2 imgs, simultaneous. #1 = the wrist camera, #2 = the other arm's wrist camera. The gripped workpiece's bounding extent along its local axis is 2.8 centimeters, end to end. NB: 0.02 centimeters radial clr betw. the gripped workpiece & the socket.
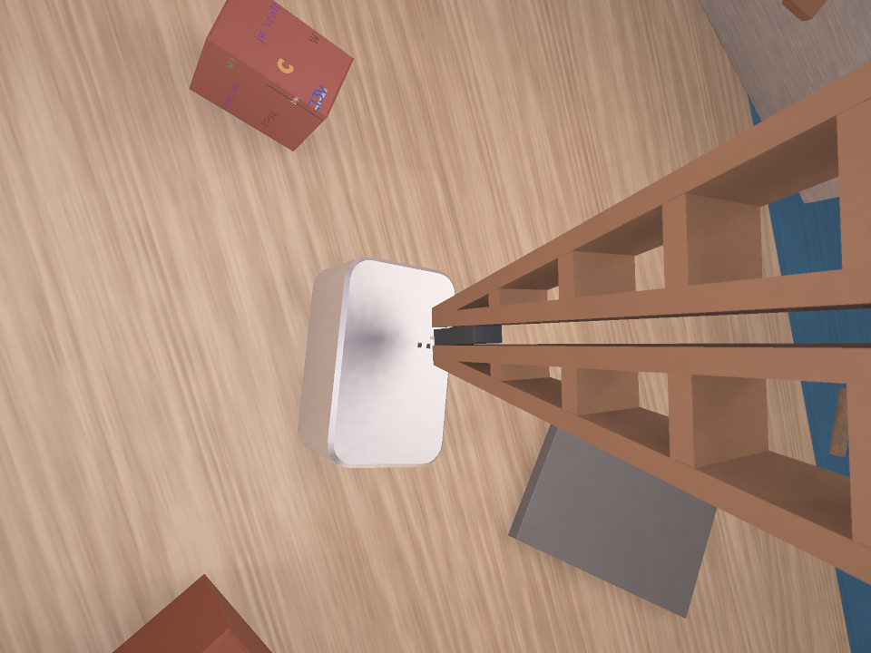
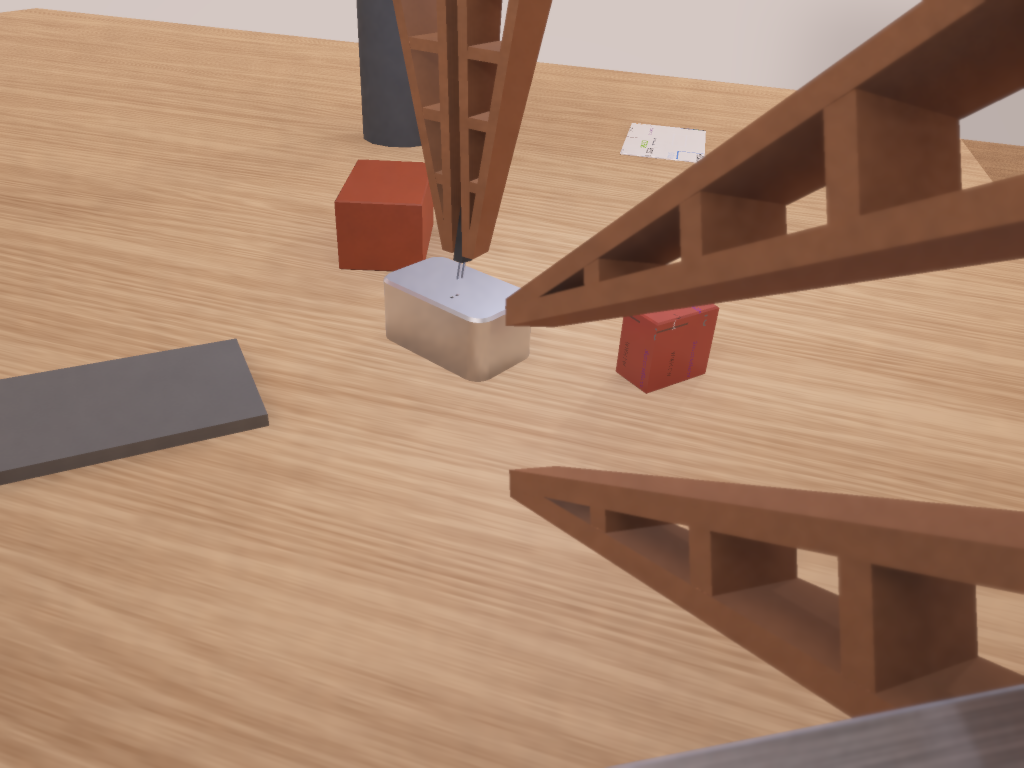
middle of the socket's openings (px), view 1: x=424, y=345
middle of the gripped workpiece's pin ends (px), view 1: x=436, y=337
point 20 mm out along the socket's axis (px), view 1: x=470, y=345
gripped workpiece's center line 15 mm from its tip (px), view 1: x=461, y=335
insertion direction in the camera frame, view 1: [-0.51, 0.03, 0.86]
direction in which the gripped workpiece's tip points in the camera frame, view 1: [-0.35, 0.04, 0.94]
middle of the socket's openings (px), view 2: x=454, y=295
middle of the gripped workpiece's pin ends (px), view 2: x=460, y=278
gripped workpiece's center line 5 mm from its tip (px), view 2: x=462, y=264
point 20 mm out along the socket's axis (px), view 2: x=455, y=239
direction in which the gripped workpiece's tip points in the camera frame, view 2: [-0.17, 0.90, 0.40]
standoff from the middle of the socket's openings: 7 mm
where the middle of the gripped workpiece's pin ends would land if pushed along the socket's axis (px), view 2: x=459, y=297
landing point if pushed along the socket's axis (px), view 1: x=422, y=338
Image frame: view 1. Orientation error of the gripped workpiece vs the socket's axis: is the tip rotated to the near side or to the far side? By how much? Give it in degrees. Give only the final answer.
far side, 11°
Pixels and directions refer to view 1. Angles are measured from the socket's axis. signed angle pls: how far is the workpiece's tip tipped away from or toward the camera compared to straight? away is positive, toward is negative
+11°
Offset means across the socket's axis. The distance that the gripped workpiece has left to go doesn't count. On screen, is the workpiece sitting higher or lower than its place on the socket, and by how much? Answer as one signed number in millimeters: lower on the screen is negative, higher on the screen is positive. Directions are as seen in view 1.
+2 mm
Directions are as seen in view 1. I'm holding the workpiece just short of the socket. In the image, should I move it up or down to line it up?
down
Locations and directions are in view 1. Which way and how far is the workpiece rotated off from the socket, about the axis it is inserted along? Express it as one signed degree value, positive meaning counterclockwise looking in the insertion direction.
+8°
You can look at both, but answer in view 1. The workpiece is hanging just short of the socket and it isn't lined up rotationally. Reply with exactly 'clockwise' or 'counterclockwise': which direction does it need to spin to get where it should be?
clockwise
